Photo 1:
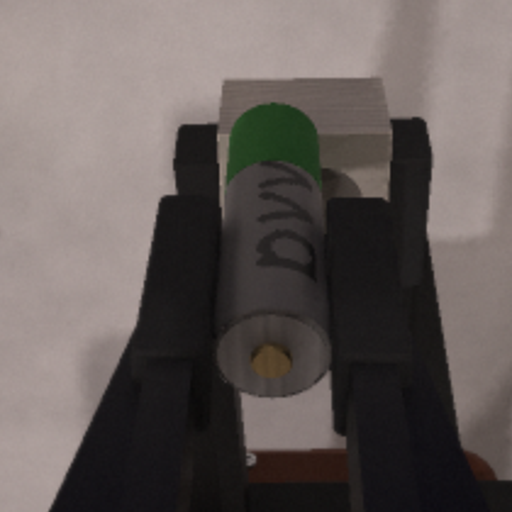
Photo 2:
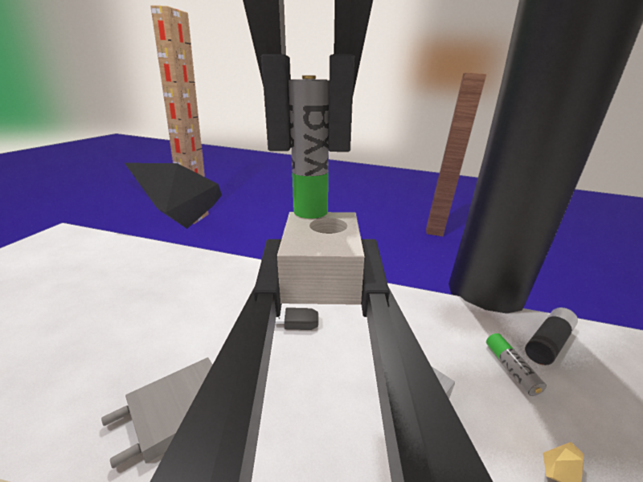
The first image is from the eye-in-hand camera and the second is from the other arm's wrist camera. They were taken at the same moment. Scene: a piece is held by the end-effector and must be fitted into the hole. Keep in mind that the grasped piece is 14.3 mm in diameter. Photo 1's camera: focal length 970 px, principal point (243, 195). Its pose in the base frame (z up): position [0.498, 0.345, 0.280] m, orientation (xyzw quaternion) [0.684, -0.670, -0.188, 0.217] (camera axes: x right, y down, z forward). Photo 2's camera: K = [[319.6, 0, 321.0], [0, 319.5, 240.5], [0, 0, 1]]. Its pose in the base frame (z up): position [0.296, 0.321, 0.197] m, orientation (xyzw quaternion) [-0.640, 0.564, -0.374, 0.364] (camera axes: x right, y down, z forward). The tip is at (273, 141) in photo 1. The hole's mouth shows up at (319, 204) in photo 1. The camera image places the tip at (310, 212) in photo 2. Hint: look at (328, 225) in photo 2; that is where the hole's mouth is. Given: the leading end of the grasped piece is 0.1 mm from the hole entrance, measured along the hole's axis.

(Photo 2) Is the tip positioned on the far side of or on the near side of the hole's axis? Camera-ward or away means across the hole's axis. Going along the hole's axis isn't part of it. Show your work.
Photo 2: tip at (310, 212), hole at (328, 225)
Photo 1: tip at (273, 141), hole at (319, 204)
Let g be the gap along the axis, d the offset away from photo 2's camera, and s the offset to the right in photo 2
s ≈ -7.1 mm
In photo 2 it looks 5.3 mm out along the axis: 0.91 g + 0.41 d + 0.01 s = 5.3
In photo 1 it looks -10.6 mm out along the axis: 0.56 g - 0.83 d + 0.03 s = -10.6
Solving: g = 0.2 mm, d = 12.7 mm
Final answer: far side

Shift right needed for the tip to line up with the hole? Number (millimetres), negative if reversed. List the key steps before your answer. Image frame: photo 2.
Tip at (310, 212), hole at (328, 225)
Gap along the axis ≈ 0.1 mm
Pushed straight in, it lands at (310, 212)
Its miss has a component of 17.6 px left
Scale that way ≈ 2.48 px/mm
Offset = 17.6 / 2.48 = 7.1 mm
Final answer: 7.1
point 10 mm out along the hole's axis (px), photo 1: (321, 240)
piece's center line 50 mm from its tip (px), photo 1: (271, 356)
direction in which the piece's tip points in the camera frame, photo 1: [0.03, -0.55, 0.83]
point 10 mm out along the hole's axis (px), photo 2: (328, 200)
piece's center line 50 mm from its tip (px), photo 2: (309, 79)
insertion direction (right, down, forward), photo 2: [0.00, 0.89, 0.46]
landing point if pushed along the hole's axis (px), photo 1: (273, 140)
